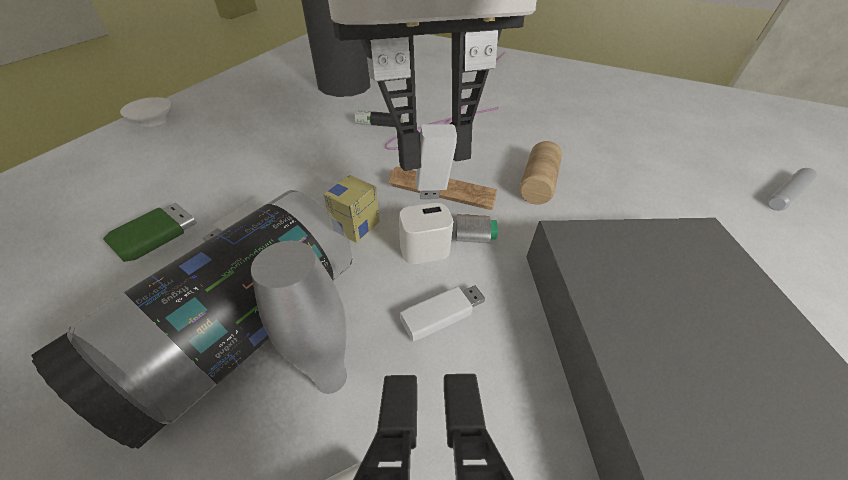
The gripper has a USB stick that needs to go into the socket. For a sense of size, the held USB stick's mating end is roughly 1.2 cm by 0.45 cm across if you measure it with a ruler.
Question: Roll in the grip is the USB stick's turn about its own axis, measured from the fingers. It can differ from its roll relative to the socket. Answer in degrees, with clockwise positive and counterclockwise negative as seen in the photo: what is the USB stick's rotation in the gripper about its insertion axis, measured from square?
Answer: +14°
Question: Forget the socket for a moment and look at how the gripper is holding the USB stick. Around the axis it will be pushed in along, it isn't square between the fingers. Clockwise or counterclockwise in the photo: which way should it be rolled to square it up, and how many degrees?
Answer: counterclockwise, 14 degrees
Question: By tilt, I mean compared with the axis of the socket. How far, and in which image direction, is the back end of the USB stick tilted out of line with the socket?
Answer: 4° to the right
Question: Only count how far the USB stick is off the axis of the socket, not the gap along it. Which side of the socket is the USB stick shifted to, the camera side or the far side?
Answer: The camera side, 7.8 mm.
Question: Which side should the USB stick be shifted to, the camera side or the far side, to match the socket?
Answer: The far side, 7.8 mm.
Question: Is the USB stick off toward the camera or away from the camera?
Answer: toward the camera
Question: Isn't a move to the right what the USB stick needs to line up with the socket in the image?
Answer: Yes
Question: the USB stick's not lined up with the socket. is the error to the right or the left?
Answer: to the left
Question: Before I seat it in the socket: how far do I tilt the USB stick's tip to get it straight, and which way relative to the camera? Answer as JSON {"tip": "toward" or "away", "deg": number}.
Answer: {"tip": "toward", "deg": 12}
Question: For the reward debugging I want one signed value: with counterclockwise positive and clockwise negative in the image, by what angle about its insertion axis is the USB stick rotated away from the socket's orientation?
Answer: -8°
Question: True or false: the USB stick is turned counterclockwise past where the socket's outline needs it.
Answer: False
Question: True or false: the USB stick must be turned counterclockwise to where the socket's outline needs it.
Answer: True
